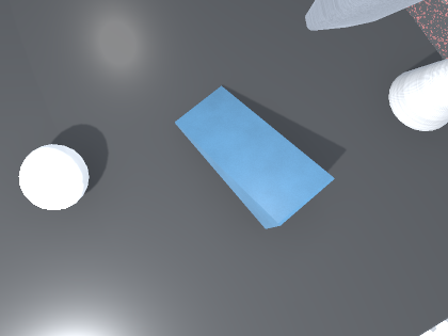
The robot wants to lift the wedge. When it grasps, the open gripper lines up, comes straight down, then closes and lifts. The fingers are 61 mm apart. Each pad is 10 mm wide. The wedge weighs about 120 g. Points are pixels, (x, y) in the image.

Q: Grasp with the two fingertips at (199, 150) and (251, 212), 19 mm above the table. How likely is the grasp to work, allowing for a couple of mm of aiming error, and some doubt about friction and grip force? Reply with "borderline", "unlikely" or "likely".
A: unlikely
